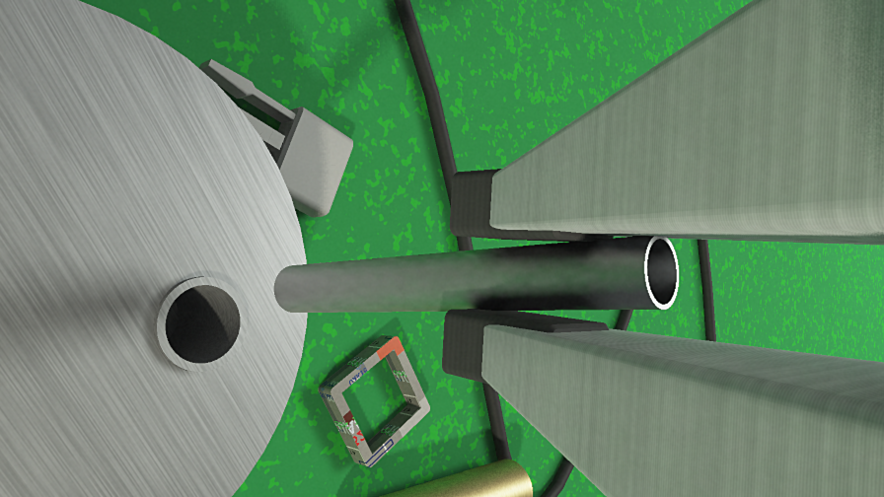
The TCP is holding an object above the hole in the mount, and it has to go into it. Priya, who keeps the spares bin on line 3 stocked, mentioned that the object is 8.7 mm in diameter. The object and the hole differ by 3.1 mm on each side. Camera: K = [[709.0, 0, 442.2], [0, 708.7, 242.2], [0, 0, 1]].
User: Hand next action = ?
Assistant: Tilt the object's tail end 3° toward the bottom of the picture and 4° toward the viewer, pivoting on its tip. Shift the object 8 mm toward the bottom of the picture and 9 mm toward the viewer. Then slide it straight in.
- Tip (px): (294, 288)
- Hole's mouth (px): (204, 324)
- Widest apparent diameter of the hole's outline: 80 px
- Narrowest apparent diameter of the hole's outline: 73 px
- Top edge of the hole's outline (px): (208, 285)
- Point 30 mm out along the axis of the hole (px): (286, 334)
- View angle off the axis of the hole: 25°
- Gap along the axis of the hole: 16 mm
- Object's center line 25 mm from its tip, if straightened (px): (377, 292)
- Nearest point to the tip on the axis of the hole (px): (245, 329)
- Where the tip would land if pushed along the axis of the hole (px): (250, 287)
